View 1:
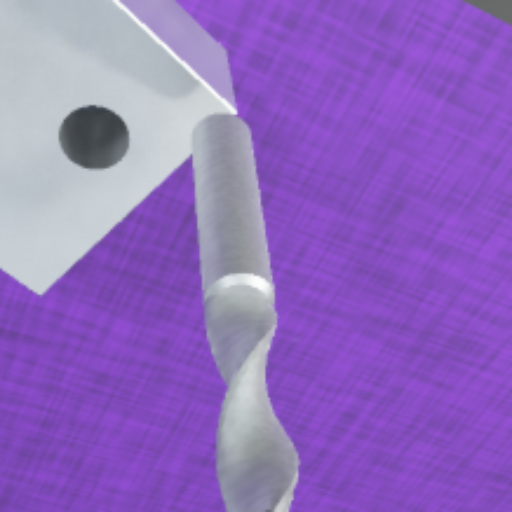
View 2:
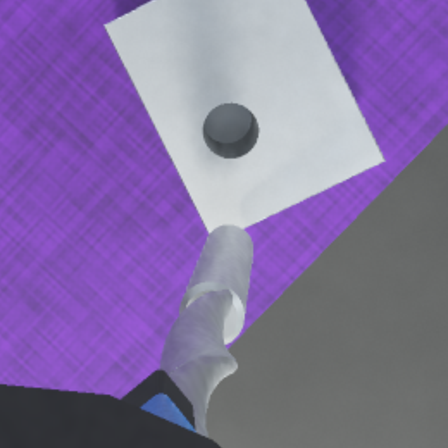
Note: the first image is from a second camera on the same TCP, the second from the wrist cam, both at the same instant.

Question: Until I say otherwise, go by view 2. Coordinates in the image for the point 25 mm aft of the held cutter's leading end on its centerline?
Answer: (222, 274)
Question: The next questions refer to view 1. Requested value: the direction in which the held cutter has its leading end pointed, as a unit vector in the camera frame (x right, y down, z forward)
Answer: [-0.09, -0.74, 0.67]
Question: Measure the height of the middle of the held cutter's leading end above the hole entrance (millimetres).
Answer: 15.9
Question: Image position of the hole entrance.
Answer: (94, 138)
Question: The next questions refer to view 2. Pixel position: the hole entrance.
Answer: (230, 130)
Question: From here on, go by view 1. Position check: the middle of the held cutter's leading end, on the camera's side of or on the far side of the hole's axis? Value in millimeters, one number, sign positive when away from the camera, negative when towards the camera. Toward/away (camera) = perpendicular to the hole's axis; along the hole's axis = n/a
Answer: -8.1
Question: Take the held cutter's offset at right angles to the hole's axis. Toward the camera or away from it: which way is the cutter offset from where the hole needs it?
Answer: Toward
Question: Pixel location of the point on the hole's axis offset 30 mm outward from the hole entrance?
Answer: (90, 206)
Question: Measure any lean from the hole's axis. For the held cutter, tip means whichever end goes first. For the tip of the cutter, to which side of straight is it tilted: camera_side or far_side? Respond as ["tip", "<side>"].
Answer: ["tip", "camera_side"]
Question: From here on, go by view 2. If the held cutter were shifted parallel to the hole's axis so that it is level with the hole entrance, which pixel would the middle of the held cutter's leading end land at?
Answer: (227, 231)
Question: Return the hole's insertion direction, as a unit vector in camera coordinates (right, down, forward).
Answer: [0.06, -0.05, 1.00]
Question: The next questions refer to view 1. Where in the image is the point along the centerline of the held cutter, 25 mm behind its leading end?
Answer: (228, 208)
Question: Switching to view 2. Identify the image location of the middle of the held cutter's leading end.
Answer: (229, 247)
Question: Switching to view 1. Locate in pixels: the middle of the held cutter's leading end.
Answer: (220, 135)
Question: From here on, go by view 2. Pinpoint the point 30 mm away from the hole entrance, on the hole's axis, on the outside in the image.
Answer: (236, 147)
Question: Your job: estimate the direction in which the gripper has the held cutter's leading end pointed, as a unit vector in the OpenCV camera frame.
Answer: [0.17, -0.01, 0.99]
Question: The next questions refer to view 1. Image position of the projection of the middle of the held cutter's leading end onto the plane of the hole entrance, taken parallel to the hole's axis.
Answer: (215, 102)
